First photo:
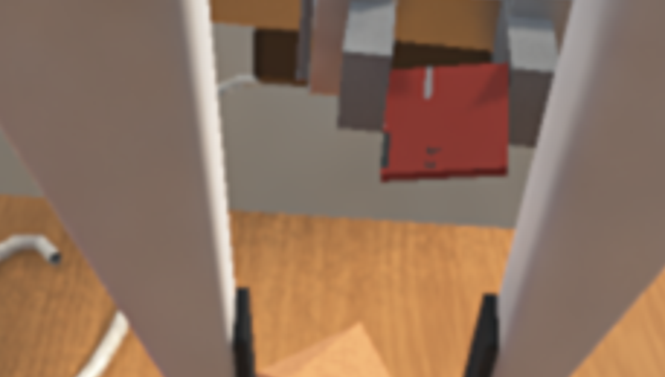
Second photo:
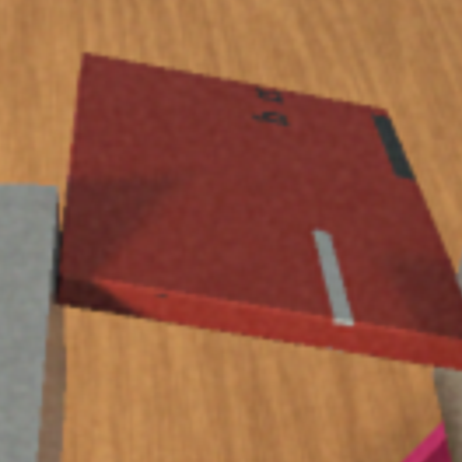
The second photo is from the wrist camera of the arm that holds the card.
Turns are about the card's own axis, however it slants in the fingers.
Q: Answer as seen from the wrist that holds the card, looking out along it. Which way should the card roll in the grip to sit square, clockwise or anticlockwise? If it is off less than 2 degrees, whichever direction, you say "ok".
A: Anticlockwise
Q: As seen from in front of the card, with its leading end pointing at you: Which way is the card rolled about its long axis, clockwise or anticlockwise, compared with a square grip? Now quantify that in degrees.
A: Anticlockwise, 11 degrees
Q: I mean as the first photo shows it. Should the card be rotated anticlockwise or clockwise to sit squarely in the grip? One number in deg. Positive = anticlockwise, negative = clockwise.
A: -11
